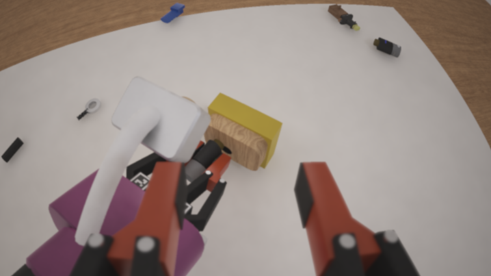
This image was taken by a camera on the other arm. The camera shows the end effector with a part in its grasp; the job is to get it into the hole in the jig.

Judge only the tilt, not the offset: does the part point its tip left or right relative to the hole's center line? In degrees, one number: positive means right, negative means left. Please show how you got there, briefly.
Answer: Tip at (219, 143)
30 mm back along its center line: (201, 164)
If it were straight, that would be at (203, 165)
The difference has a component of 1.9 px left
At about 0.98 px/mm, that's 1.9 / 0.98 = 1.9 mm
Its back end leans asin(1.9 / 30) = 4° that way, so its tip points right
Answer: 4

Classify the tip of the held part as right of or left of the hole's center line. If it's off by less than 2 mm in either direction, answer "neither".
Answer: Left
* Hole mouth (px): (226, 149)
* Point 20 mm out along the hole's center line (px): (215, 164)
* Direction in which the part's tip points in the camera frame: [0.59, -0.73, 0.34]
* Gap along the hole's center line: 0.6 mm
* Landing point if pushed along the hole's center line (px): (219, 142)
